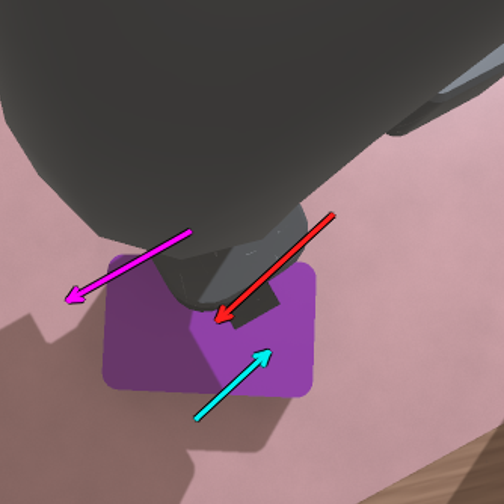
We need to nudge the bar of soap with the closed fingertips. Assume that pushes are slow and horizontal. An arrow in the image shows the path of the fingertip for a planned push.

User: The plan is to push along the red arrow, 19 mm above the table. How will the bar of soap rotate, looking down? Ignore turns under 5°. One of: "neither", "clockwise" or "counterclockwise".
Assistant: clockwise
